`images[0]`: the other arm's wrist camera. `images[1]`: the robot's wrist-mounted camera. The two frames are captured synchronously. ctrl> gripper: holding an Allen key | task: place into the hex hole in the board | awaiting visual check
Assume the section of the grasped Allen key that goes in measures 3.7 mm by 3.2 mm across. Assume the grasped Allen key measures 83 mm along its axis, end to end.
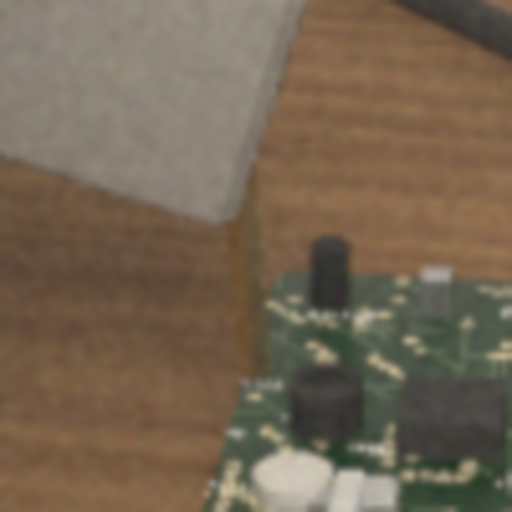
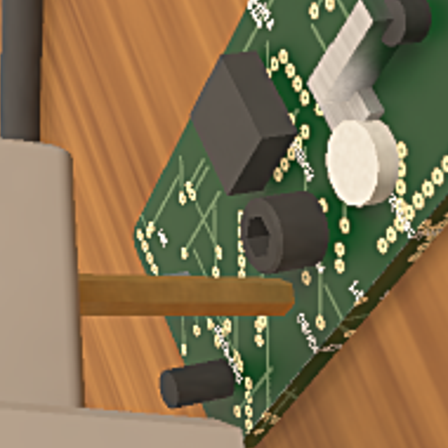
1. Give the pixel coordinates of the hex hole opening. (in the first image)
(326, 377)
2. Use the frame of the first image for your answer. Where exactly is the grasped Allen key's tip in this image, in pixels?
(255, 370)
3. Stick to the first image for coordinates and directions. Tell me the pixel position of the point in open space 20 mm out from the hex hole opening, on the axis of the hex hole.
(323, 195)
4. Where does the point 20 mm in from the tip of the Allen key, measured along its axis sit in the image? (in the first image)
(243, 222)
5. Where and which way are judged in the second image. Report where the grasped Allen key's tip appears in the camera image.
(283, 297)
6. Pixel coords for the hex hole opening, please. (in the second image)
(258, 237)
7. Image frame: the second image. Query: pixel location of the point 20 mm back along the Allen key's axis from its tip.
(115, 295)
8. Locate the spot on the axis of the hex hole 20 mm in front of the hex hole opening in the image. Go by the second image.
(69, 269)
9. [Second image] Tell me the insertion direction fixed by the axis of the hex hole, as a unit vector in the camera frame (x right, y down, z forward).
[0.94, -0.17, 0.30]
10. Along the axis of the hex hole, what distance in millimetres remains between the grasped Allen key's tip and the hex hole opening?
1 mm
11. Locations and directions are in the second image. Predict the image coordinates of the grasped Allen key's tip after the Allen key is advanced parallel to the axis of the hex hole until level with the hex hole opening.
(288, 296)
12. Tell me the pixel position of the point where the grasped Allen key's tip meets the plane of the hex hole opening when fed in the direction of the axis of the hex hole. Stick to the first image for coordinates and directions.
(255, 375)
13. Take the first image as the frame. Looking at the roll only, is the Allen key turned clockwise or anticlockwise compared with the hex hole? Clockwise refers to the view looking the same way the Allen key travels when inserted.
Clockwise
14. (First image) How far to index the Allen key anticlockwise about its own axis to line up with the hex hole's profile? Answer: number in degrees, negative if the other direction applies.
+22
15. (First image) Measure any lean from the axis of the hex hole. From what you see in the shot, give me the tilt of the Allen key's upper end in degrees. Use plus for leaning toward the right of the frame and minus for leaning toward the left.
-2°
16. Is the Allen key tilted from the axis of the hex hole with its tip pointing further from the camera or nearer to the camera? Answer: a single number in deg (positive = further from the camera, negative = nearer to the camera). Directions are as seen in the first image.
+17
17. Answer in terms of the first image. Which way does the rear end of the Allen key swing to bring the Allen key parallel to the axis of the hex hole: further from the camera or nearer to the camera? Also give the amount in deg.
Further, 17°
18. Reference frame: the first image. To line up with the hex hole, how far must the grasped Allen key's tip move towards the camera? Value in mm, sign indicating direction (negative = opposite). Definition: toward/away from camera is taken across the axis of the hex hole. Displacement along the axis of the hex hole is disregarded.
+1
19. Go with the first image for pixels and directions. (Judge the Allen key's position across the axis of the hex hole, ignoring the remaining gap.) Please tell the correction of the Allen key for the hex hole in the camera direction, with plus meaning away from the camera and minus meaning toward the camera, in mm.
-1 mm
